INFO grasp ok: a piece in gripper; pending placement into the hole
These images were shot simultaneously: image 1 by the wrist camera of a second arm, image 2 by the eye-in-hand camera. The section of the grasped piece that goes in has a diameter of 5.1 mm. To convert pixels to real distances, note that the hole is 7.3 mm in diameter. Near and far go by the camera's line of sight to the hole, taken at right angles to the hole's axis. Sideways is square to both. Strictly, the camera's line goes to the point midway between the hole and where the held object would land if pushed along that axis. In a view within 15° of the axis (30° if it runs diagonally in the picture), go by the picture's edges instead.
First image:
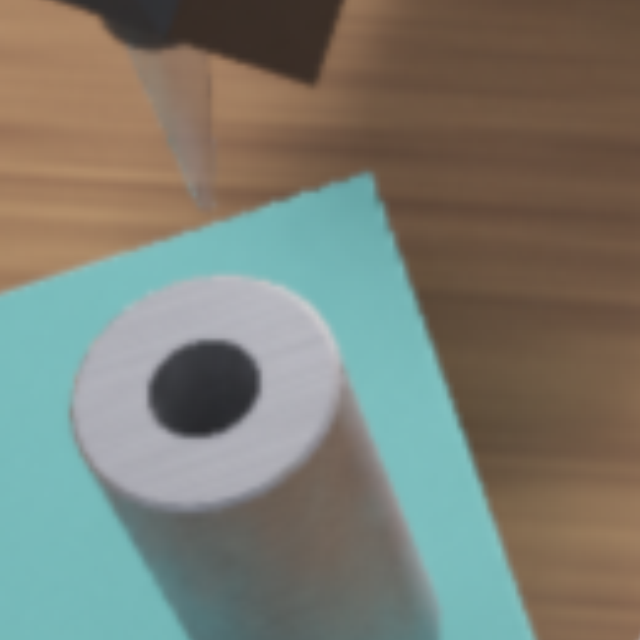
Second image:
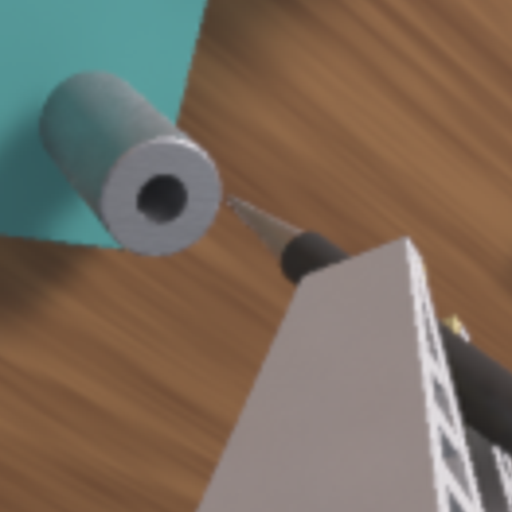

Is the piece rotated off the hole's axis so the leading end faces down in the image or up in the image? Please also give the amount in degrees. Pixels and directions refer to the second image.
2.2° up
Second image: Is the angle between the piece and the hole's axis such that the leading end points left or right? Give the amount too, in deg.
5.6° left
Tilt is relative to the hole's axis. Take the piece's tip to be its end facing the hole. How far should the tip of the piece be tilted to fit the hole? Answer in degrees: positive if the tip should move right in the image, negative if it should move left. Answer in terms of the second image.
+5.6°
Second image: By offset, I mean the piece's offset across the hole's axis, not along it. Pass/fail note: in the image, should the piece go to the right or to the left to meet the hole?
To the left
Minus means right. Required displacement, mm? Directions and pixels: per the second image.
5.5 mm
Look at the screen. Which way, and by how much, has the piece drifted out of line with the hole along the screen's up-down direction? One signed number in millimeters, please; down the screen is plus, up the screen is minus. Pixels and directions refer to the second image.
-3.3 mm
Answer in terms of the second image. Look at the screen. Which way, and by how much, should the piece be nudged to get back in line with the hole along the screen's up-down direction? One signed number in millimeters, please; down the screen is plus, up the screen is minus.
+3.3 mm
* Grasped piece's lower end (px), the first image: (206, 206)
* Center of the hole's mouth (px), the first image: (204, 388)
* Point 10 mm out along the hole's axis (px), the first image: (164, 308)
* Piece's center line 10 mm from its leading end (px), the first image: (184, 109)
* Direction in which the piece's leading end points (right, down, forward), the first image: [-0.08, 0.54, 0.84]
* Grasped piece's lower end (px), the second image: (230, 199)
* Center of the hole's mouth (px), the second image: (162, 199)
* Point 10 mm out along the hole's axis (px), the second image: (185, 224)
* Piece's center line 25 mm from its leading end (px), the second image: (326, 274)
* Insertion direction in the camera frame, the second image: [-0.43, -0.24, 0.87]
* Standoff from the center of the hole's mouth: 12.1 mm
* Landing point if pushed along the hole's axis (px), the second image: (199, 170)
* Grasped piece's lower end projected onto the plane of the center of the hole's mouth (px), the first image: (251, 307)
